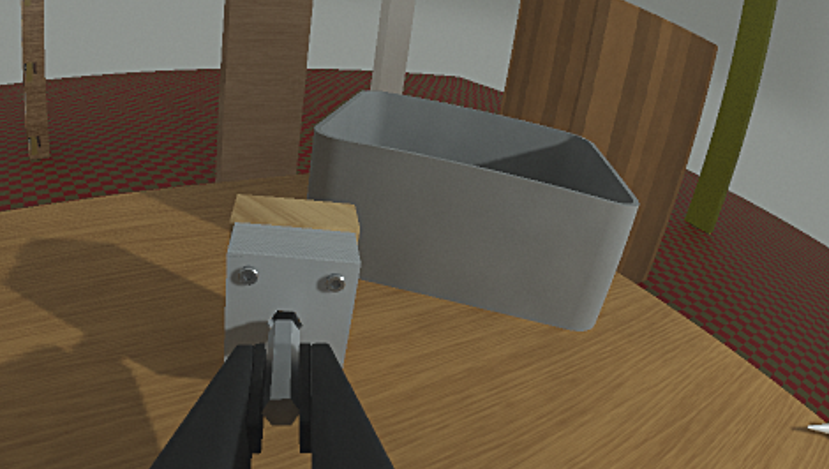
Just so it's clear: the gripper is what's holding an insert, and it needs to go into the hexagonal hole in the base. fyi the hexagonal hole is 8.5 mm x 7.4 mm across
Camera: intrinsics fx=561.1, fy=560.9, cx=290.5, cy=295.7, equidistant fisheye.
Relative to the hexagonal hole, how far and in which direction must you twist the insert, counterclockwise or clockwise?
Twist it 7° clockwise.
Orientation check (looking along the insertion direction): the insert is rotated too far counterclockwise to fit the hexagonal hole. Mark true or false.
True
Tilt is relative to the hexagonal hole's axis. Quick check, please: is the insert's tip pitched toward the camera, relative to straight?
No
